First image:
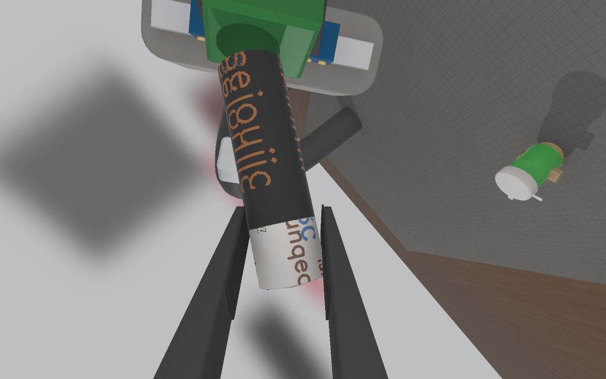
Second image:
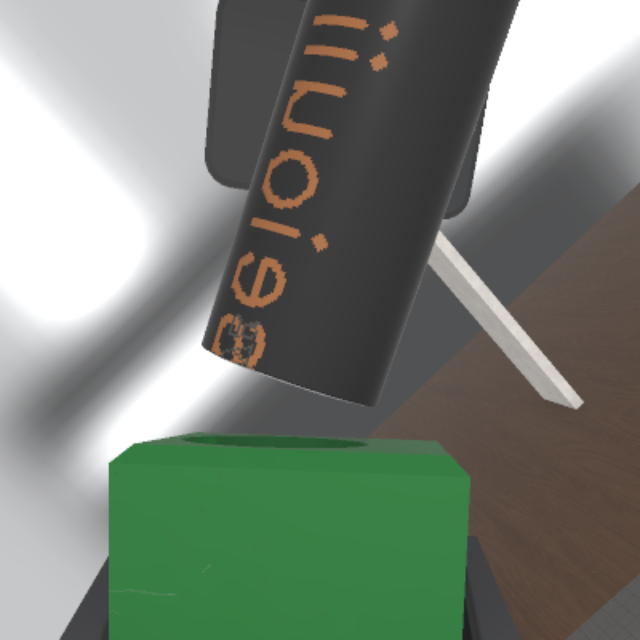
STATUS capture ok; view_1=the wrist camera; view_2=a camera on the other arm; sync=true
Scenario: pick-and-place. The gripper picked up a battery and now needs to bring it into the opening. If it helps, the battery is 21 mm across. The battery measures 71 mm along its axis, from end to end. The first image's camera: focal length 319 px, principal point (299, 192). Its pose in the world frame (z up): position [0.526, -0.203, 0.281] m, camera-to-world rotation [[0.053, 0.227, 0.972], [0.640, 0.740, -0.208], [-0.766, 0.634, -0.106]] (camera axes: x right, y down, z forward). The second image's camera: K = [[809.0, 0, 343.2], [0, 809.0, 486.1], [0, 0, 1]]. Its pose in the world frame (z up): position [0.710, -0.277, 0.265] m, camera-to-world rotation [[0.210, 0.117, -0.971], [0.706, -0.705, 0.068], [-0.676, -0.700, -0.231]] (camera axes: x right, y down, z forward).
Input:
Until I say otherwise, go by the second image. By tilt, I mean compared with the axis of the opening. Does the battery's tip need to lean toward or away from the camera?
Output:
It needs to lean toward the camera.
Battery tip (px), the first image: (250, 67)
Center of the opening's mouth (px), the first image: (248, 47)
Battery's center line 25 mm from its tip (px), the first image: (264, 139)
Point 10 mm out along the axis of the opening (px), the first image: (244, 73)
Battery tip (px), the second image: (289, 377)
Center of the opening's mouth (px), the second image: (275, 441)
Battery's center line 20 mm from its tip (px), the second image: (346, 204)
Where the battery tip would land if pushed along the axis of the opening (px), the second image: (287, 441)
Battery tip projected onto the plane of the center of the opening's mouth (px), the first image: (252, 47)
